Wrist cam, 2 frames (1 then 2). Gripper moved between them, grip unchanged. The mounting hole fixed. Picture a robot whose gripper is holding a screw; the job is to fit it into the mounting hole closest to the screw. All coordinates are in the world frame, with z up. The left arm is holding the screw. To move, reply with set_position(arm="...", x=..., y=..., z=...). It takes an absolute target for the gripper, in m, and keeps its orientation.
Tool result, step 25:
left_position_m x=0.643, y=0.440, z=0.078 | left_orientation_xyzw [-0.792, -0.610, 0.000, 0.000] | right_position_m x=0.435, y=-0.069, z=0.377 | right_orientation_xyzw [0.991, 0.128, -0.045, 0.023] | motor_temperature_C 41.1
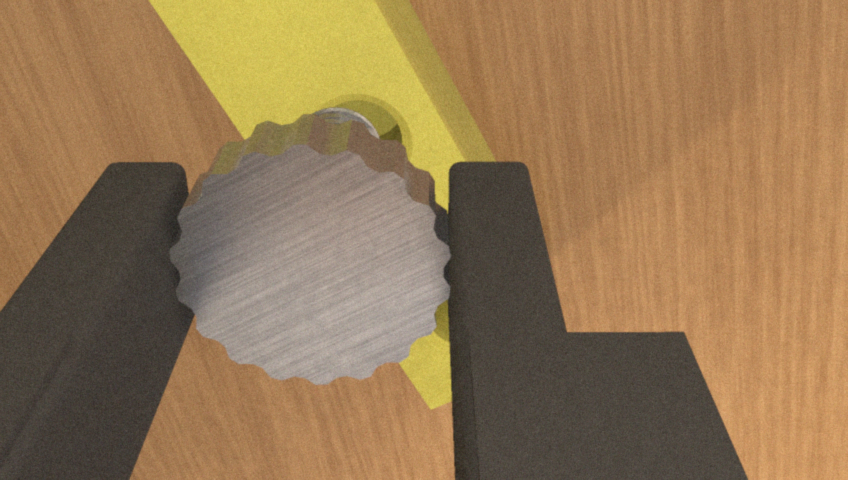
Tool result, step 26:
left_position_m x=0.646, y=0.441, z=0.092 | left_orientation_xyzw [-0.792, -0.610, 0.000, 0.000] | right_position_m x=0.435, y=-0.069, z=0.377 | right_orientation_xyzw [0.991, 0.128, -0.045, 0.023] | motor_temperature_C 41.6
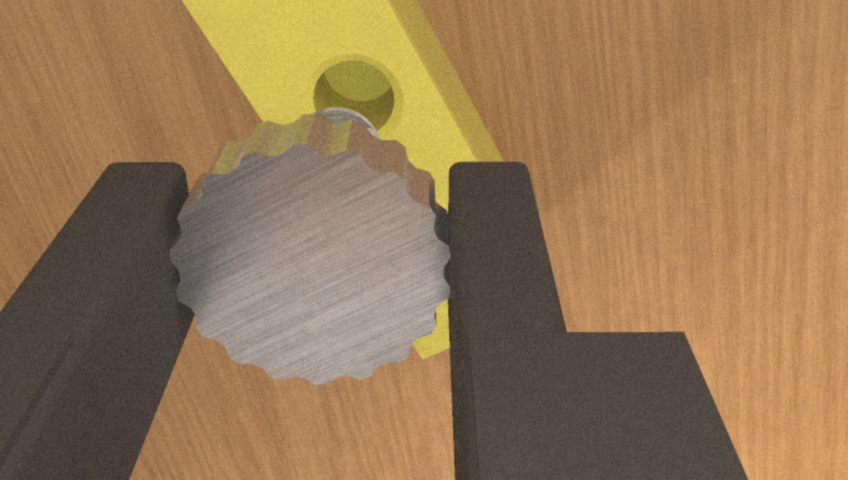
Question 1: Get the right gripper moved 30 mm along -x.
set_position(arm="right", x=0.405, y=-0.069, z=0.377)
